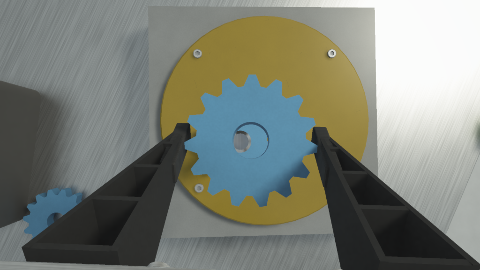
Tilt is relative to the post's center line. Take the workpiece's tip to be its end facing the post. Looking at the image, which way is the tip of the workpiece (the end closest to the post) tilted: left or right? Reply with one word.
right
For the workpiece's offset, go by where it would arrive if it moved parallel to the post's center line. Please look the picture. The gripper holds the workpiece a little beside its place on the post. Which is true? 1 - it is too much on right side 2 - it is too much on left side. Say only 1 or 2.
1
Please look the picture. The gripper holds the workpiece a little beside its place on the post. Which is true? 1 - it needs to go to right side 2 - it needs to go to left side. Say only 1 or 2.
2
